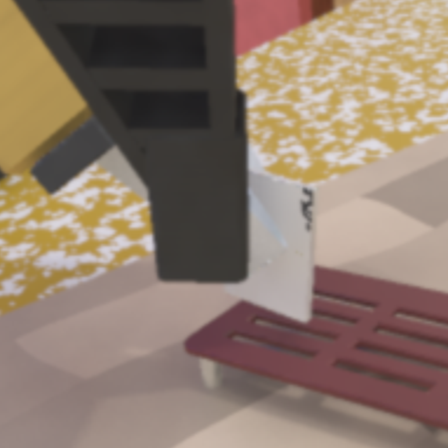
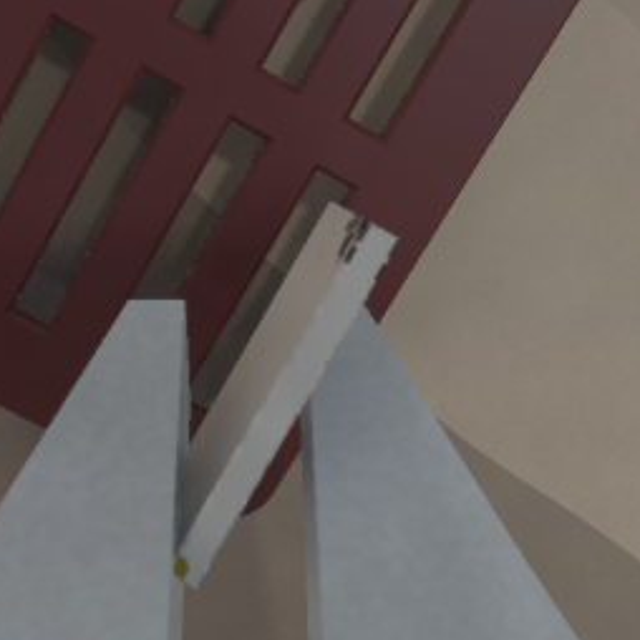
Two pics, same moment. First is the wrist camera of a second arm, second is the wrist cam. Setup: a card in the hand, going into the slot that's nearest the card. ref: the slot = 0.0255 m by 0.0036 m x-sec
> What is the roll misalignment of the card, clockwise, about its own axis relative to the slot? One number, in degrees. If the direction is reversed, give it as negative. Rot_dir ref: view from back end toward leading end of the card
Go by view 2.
0

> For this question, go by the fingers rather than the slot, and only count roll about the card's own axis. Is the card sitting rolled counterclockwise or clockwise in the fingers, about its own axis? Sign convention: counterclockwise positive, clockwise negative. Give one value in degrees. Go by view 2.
-30

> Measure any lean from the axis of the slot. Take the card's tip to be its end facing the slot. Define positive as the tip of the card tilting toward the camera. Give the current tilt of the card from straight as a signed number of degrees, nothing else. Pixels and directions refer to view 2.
-9

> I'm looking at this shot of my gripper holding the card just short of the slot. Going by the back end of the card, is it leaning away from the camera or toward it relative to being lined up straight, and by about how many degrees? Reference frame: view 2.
Toward the camera, 9°

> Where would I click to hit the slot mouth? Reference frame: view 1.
(270, 343)

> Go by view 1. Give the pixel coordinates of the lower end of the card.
(265, 305)

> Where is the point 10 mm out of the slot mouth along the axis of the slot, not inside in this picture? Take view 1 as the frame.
(266, 306)

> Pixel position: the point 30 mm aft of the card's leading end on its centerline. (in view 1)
(271, 184)

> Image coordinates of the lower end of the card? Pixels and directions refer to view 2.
(269, 330)

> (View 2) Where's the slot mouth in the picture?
(264, 298)

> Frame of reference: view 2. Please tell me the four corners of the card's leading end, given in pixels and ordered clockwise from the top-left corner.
(330, 200), (351, 213), (210, 457), (189, 445)

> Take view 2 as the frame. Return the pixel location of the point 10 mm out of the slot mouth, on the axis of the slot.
(269, 329)

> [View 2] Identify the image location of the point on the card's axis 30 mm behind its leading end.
(280, 401)

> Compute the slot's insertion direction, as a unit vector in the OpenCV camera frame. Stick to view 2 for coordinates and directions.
[-0.02, -0.23, 0.97]

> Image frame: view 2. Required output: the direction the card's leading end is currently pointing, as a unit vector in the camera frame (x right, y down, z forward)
[0.01, -0.08, 1.00]

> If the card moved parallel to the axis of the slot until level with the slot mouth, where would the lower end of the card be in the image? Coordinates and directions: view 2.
(264, 298)

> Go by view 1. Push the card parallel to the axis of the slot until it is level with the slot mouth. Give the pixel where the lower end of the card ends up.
(270, 343)

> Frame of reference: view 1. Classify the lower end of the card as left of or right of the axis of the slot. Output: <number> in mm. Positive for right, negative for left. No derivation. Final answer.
0

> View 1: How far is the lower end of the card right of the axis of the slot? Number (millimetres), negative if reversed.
0
